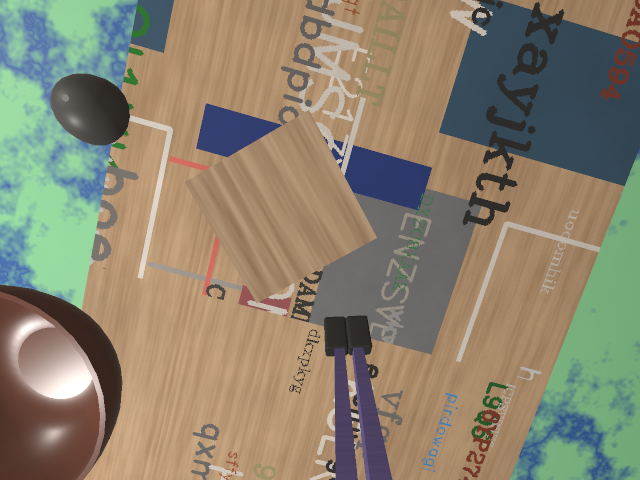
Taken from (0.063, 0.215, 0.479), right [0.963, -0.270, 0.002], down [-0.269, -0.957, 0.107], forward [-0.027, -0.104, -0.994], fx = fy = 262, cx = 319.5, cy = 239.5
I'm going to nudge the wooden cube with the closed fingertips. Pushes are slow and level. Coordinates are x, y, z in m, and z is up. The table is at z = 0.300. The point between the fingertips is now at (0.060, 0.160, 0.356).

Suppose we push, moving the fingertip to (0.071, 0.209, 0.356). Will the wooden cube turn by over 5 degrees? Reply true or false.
true
